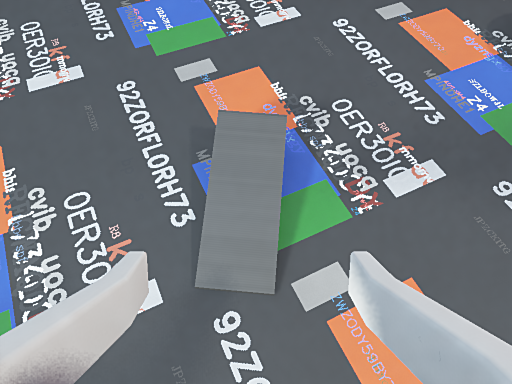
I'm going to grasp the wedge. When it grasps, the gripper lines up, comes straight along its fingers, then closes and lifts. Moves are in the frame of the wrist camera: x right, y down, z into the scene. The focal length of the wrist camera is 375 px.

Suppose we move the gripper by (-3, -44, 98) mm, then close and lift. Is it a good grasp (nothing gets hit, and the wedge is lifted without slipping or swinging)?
No.

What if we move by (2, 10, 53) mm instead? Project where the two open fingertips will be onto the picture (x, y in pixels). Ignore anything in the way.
(180, 270) and (329, 270)

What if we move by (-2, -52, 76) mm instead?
(180, 157) and (313, 158)

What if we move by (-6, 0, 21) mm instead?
(147, 263) and (323, 263)

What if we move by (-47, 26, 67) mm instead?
(98, 294) and (237, 294)
